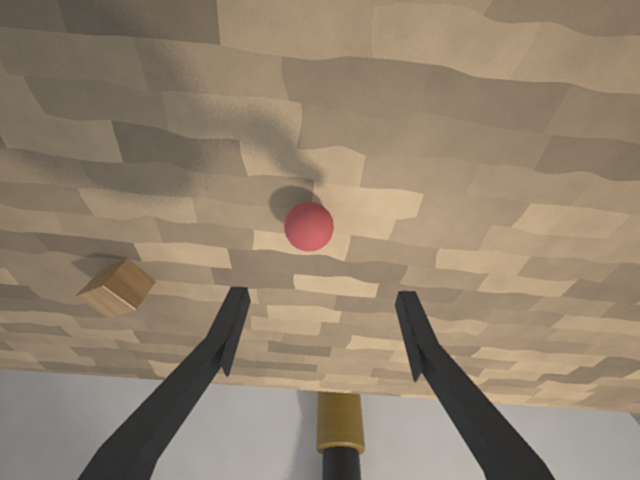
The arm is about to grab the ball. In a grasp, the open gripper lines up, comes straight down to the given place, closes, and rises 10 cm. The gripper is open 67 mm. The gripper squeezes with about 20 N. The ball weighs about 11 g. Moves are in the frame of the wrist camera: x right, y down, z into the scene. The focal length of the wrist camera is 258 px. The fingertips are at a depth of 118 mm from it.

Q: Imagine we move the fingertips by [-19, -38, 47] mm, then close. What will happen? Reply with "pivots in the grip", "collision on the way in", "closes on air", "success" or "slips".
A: success

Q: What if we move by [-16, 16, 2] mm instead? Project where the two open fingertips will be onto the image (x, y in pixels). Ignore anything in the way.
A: [217, 327] and [360, 331]

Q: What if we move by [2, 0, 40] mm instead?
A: [270, 280] and [379, 283]
